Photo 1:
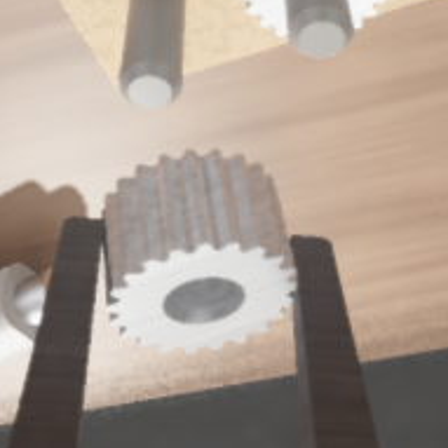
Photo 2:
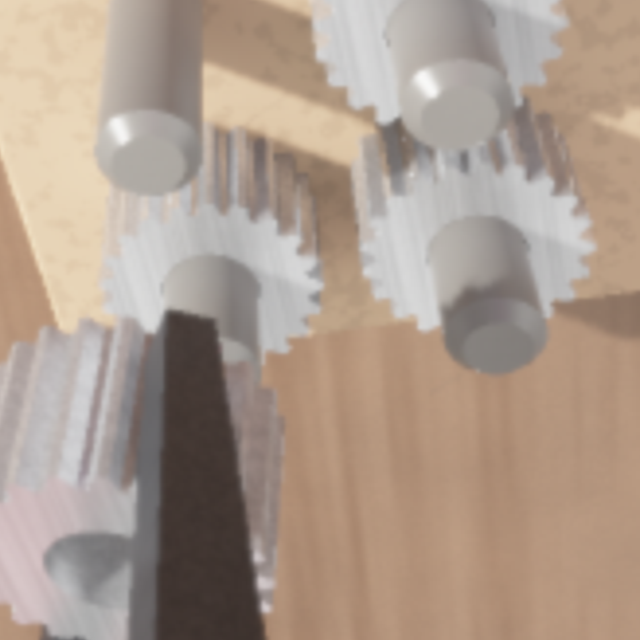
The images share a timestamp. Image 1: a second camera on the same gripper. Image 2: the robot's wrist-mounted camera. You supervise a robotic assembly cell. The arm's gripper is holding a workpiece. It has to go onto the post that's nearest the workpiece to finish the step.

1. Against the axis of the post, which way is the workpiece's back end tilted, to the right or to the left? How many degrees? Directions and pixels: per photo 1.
Right, 9 degrees
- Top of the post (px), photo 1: (149, 92)
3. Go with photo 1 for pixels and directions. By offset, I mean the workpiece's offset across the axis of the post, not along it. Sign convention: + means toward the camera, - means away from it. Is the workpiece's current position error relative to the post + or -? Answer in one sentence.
The error is +.
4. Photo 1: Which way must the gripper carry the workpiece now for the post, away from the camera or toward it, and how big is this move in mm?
Away from the camera, 2 mm.
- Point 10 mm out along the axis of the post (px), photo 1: (146, 135)
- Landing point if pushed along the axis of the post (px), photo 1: (193, 88)
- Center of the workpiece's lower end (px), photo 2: (137, 411)
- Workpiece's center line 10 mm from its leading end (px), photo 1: (198, 265)
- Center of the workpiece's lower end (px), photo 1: (189, 206)
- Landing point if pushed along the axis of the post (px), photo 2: (146, 223)
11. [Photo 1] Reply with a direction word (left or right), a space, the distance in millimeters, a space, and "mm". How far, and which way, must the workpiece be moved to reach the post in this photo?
left 8 mm
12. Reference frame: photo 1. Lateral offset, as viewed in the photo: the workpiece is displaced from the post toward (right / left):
Right
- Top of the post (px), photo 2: (148, 165)
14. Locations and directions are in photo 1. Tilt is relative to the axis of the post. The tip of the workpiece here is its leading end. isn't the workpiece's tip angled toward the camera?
yes
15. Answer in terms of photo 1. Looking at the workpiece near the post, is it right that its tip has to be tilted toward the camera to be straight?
No
